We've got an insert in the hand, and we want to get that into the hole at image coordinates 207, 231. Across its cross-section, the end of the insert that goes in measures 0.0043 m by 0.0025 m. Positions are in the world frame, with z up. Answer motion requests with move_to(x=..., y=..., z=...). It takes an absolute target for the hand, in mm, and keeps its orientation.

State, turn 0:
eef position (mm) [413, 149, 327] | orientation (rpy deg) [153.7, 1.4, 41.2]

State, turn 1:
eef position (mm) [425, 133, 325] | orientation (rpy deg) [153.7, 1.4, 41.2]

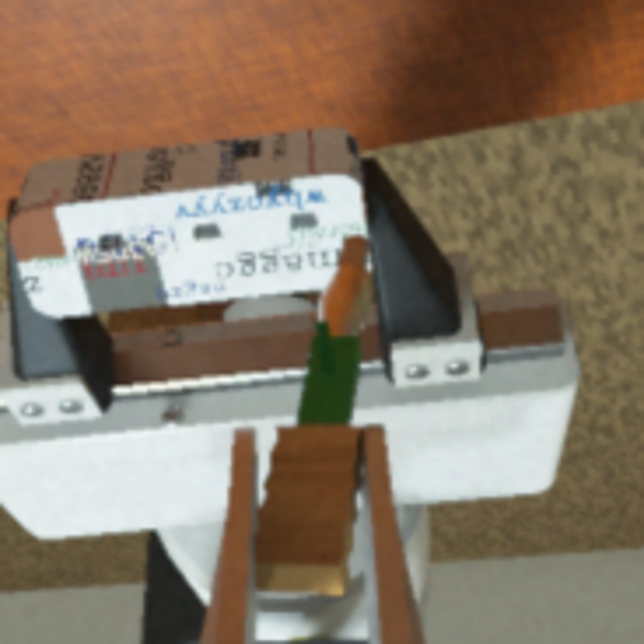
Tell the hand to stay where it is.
move_to(x=425, y=133, z=325)
